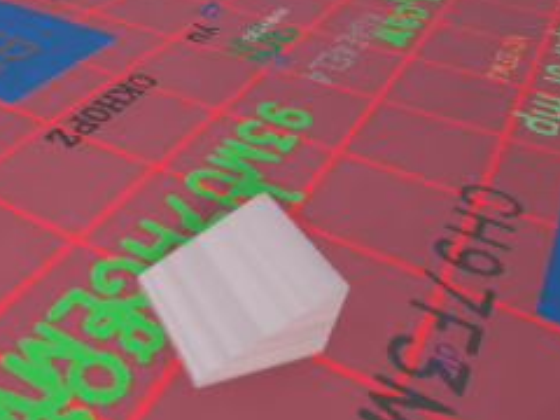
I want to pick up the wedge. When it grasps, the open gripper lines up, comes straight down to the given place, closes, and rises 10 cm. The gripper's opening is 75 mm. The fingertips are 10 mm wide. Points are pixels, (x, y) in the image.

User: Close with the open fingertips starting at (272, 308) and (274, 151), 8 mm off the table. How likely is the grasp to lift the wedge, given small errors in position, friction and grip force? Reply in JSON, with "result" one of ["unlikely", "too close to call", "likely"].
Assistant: {"result": "unlikely"}
